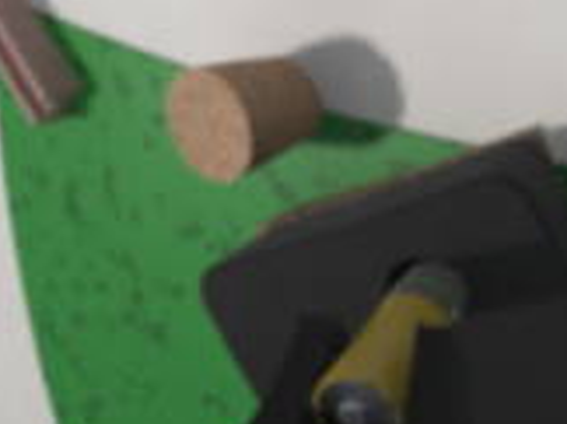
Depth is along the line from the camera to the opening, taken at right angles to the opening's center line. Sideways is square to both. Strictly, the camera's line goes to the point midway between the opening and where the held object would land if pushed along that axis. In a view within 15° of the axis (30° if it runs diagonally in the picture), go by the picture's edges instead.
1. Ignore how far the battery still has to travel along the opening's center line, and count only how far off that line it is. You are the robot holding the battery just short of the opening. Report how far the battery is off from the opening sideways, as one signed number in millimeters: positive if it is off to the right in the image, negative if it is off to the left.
+2.1 mm
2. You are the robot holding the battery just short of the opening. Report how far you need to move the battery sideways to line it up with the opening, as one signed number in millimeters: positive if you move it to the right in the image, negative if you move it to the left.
-2.1 mm
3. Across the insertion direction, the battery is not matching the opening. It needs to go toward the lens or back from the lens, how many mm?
Back from the lens, 1.4 mm.
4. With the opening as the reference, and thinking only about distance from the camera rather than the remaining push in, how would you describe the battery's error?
Closer to the camera than the target
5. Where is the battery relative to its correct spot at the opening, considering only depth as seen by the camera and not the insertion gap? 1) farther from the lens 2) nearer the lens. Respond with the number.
2
